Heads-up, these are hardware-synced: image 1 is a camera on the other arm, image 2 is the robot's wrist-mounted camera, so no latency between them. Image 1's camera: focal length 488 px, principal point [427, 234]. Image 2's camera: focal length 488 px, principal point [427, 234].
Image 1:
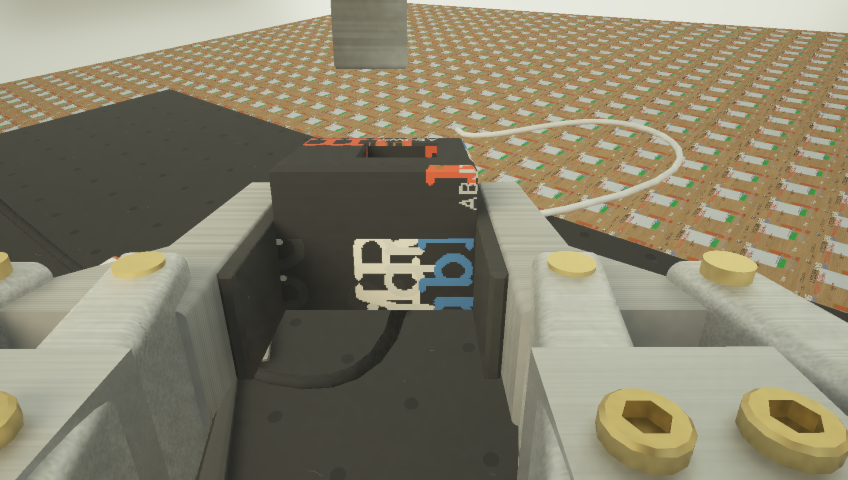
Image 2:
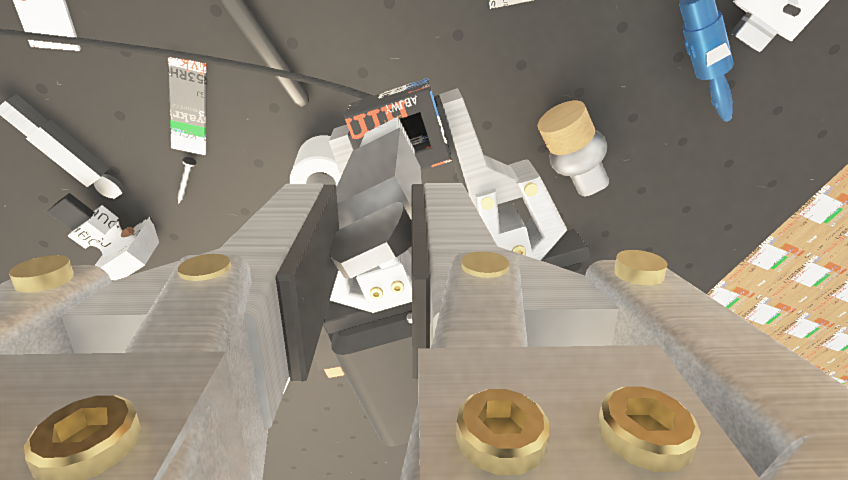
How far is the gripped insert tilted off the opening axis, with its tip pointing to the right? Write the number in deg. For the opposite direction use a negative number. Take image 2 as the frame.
0
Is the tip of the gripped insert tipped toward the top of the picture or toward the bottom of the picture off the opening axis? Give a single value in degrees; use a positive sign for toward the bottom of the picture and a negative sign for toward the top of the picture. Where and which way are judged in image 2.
+1
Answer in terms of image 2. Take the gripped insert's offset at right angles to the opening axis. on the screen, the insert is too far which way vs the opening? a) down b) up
b
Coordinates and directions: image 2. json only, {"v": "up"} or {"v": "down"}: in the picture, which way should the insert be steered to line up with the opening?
{"v": "down"}
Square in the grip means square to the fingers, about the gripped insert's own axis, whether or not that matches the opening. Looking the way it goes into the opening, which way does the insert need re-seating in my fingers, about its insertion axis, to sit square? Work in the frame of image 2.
Clockwise
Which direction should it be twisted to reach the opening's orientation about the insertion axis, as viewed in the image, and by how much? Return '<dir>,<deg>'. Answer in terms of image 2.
clockwise,9
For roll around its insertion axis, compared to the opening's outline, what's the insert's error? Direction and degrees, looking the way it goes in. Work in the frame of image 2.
Counterclockwise 9°
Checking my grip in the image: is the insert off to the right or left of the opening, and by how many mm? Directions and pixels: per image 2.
Left, 5 mm
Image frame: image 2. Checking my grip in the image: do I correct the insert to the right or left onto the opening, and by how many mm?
Right, 5 mm
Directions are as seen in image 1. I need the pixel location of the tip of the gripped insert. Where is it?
[369, 68]
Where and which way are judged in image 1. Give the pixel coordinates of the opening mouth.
[400, 149]
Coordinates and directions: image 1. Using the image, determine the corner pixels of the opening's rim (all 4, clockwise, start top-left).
[367, 143], [436, 143], [438, 156], [358, 156]
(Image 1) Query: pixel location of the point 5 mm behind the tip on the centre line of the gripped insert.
[368, 31]
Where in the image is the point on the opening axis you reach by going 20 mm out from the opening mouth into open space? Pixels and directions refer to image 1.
[397, 2]
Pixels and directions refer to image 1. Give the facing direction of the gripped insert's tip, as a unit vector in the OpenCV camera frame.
[0.00, 0.94, 0.33]
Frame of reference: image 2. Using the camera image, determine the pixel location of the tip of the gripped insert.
[390, 140]
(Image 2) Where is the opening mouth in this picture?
[408, 135]
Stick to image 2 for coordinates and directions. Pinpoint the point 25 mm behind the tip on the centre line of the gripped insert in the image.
[385, 165]
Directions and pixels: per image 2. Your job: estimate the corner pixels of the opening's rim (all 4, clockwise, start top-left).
[384, 123], [420, 112], [431, 147], [396, 158]
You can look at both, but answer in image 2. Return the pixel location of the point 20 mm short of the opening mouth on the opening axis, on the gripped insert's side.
[408, 153]
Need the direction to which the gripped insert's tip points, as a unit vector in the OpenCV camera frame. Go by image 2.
[-0.03, -0.40, 0.91]
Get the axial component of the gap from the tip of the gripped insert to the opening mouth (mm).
11
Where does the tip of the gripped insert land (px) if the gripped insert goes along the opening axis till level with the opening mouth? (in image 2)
[391, 131]
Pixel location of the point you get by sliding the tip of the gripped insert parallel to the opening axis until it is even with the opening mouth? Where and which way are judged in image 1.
[372, 146]
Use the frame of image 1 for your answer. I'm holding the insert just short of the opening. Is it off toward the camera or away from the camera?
It's off away from the camera.
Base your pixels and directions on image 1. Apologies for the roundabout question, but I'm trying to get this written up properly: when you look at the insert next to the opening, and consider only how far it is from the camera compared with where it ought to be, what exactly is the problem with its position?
It's too far from the camera
